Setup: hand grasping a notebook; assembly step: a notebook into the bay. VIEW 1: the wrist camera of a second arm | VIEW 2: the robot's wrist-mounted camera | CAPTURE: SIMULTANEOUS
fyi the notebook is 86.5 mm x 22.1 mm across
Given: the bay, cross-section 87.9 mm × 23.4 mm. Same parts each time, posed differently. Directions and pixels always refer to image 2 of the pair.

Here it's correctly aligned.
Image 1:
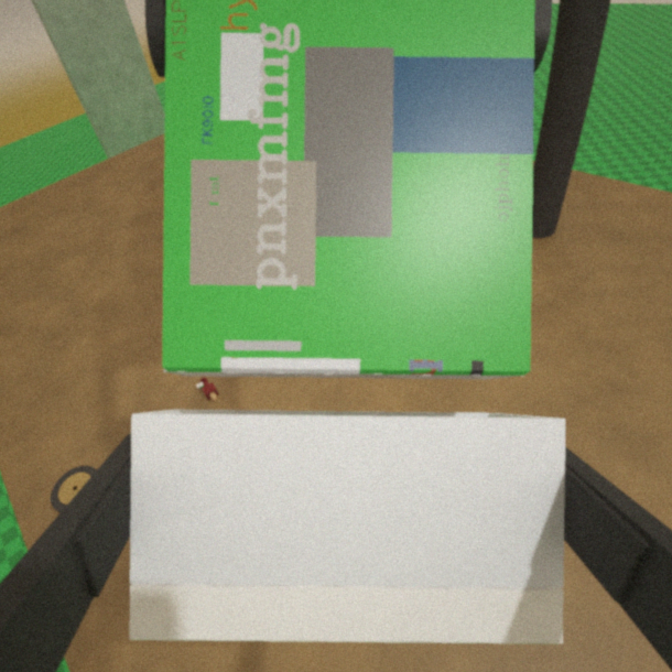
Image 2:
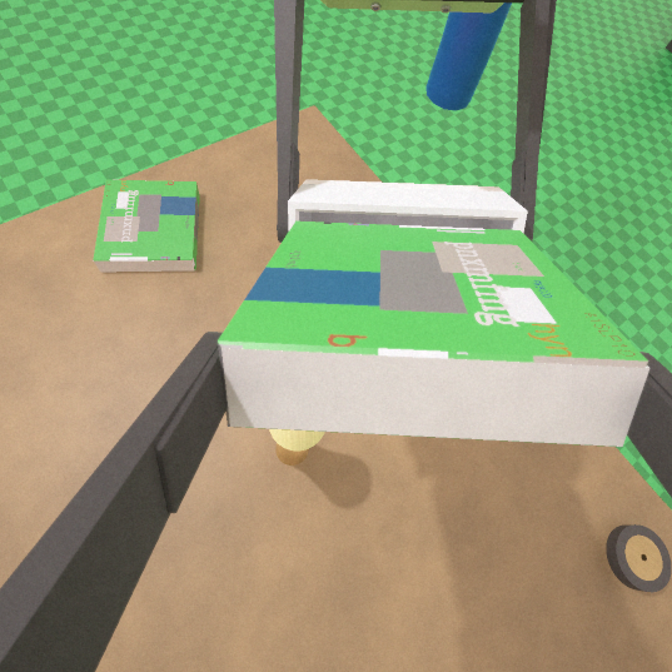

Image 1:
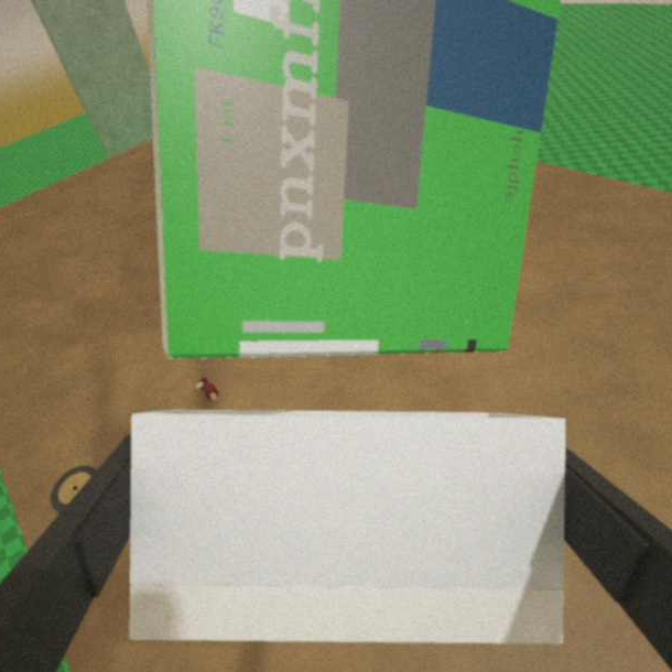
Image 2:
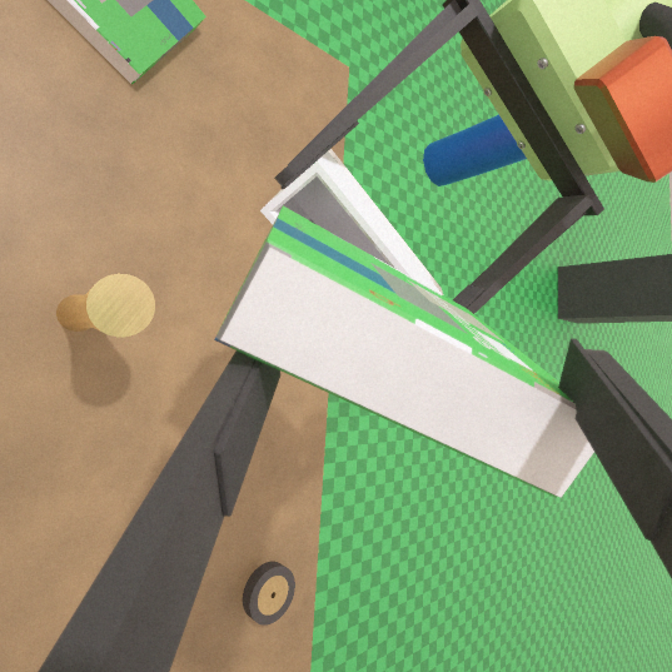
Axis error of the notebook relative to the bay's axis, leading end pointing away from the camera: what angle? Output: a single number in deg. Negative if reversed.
10

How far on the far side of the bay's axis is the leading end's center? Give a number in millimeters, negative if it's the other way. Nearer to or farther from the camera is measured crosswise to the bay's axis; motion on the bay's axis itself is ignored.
-2.3

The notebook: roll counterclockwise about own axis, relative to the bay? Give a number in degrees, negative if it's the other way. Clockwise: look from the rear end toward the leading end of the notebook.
21

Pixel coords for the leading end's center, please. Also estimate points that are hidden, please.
x=366, y=283

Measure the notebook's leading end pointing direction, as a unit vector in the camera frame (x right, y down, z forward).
[-0.13, -0.26, 0.96]

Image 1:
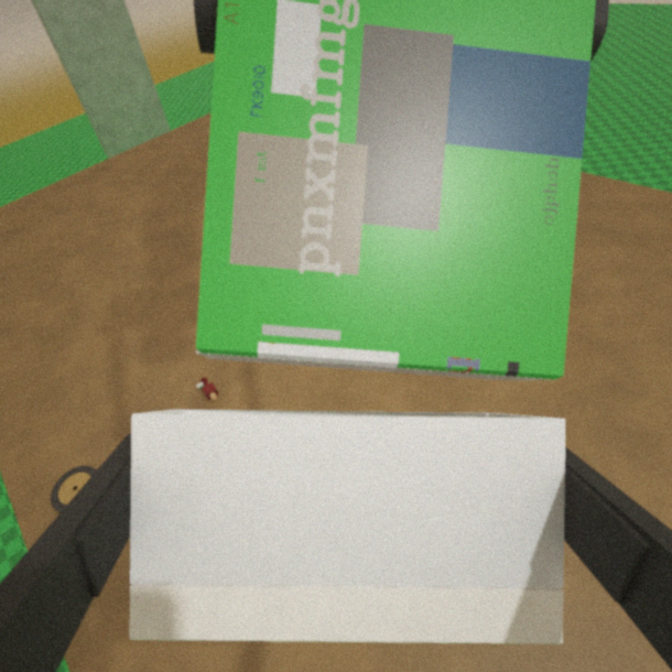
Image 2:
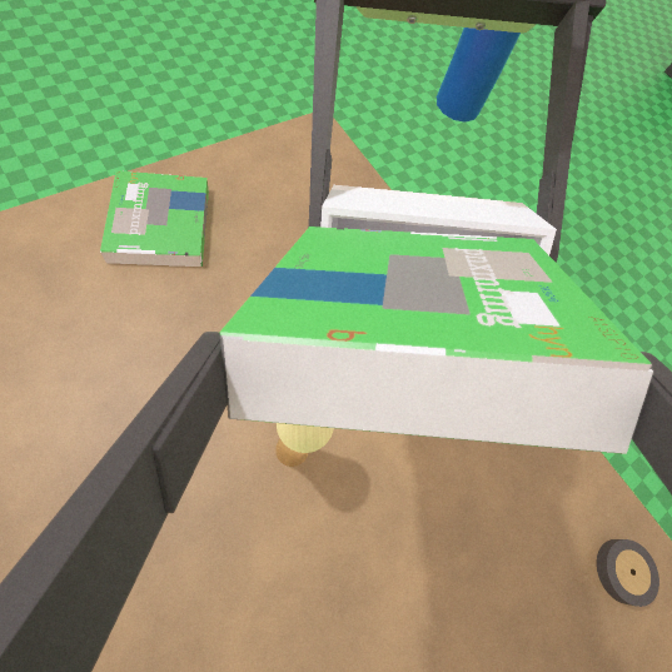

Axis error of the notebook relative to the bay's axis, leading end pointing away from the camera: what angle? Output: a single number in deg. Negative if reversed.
2

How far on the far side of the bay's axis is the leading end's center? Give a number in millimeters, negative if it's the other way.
-4.4

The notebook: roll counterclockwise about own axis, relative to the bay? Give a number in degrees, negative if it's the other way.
3

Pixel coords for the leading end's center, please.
x=417, y=259

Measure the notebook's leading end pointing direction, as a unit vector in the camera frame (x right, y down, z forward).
[0.10, -0.39, 0.92]

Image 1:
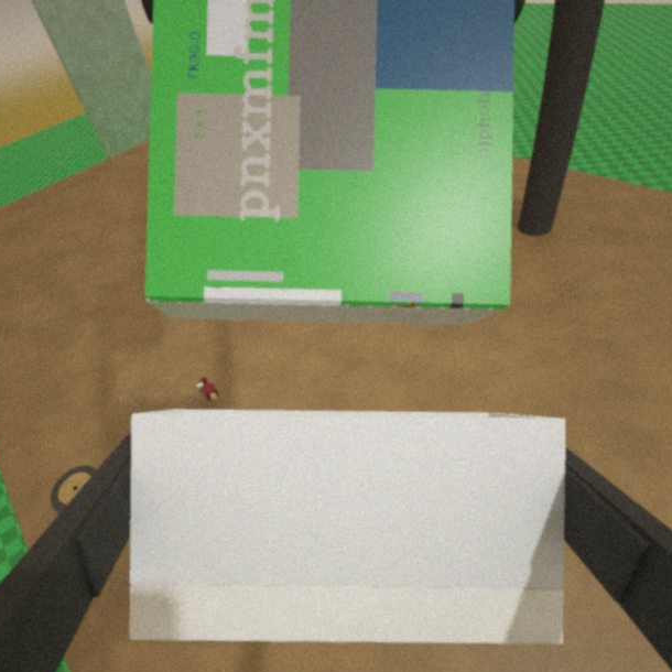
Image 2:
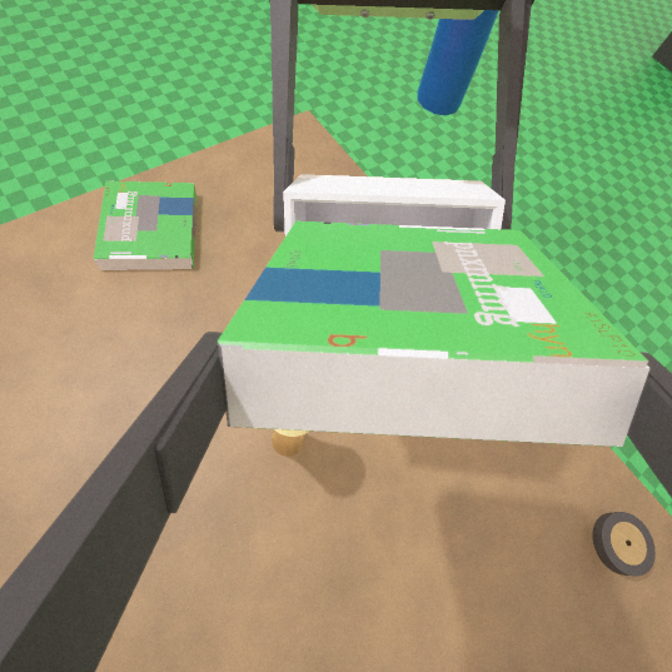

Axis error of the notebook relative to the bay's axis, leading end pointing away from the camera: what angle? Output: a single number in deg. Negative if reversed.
-1

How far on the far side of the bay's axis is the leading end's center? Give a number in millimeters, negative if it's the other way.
1.8

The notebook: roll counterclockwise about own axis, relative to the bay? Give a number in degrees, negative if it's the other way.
0

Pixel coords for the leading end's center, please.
x=405, y=251

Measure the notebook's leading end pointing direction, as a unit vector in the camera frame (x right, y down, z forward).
[0.04, -0.42, 0.91]

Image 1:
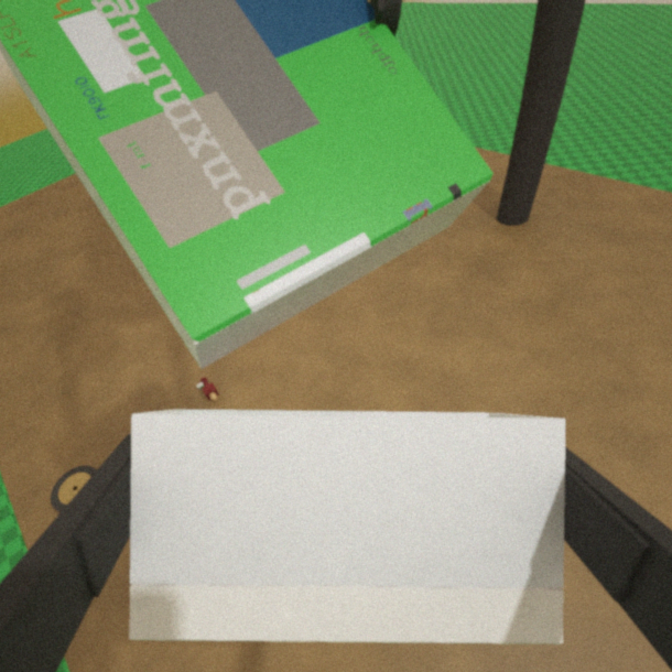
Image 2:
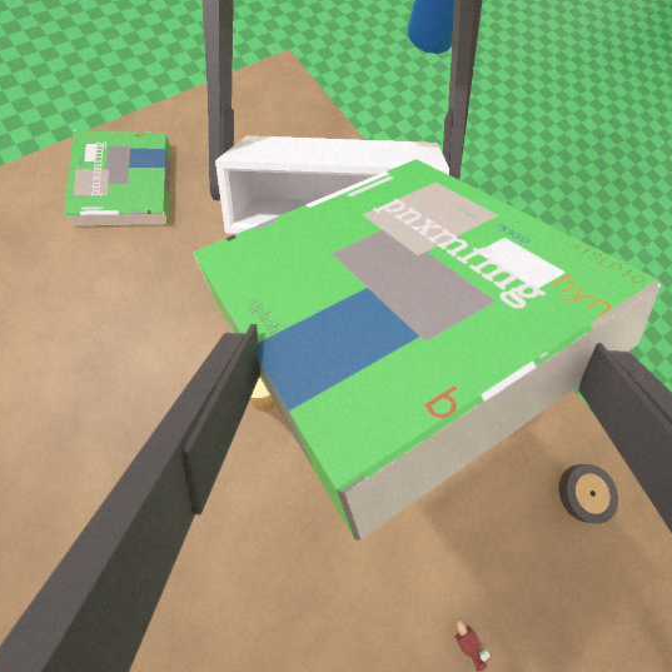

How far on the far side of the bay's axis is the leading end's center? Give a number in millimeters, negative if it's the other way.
-2.6

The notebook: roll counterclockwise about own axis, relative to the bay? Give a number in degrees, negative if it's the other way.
12

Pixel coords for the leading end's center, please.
x=319, y=227

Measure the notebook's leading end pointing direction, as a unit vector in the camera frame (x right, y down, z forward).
[-0.52, -0.51, 0.69]

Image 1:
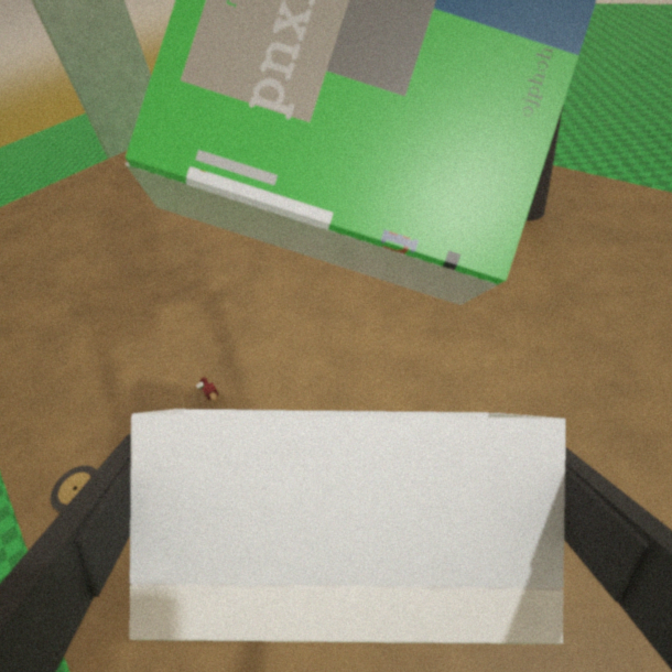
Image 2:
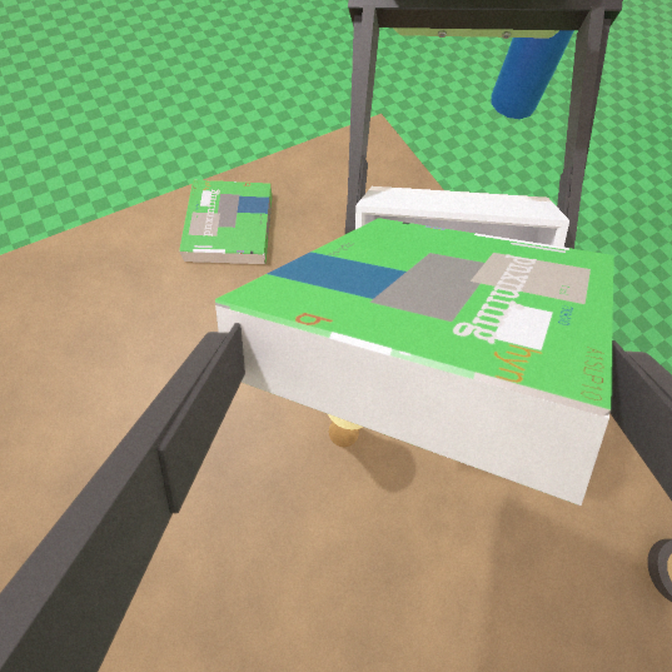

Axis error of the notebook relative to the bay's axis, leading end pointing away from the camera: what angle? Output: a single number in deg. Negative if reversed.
4

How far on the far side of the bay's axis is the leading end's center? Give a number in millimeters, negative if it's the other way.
-5.5

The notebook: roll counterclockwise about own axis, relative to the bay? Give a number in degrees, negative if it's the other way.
0

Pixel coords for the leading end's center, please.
x=480, y=262

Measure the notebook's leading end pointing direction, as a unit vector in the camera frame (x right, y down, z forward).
[0.45, -0.36, 0.82]
